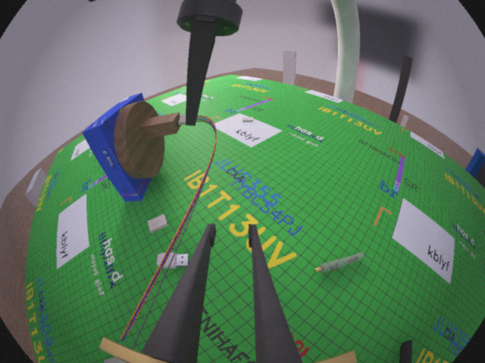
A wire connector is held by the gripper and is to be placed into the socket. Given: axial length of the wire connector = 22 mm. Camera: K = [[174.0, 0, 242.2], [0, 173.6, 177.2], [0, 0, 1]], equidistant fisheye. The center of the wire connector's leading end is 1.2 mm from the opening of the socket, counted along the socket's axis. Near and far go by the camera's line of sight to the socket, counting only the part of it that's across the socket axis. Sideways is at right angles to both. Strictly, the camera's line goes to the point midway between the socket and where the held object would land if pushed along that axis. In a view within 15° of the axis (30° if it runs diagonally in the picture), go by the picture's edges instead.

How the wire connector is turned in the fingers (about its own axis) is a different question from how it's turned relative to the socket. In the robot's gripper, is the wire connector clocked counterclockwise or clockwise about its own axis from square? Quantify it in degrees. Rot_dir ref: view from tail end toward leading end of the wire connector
Hard to tell from this view: somewhere between 7 deg counterclockwise and 48 deg counterclockwise. I'd look again from closer, or from another side.

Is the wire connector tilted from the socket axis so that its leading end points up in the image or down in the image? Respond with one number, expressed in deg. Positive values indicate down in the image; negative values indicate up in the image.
-4

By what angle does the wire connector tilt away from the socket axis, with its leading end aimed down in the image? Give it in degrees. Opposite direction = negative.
-4

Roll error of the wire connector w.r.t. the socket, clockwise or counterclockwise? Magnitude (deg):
Unclear from this view: probably between 1 deg clockwise and 40 deg counterclockwise. I'd look again from closer, or from another side.

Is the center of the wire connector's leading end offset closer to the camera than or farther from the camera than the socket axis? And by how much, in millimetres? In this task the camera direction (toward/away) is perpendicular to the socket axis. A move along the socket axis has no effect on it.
Can't tell exactly from this view: probably between 2 mm farther and 18 mm farther. I'd look again from closer, or from another side.

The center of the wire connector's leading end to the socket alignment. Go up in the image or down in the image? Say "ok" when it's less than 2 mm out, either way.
down

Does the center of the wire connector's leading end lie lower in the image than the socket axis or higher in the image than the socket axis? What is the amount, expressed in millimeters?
3 mm higher
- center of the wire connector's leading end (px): [179, 119]
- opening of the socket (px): [178, 122]
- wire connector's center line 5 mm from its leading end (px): [183, 119]
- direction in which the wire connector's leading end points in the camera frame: [-1.00, 0.00, 0.02]
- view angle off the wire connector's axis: 68 deg
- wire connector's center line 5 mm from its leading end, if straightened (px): [183, 119]
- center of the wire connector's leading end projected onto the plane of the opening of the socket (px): [179, 119]
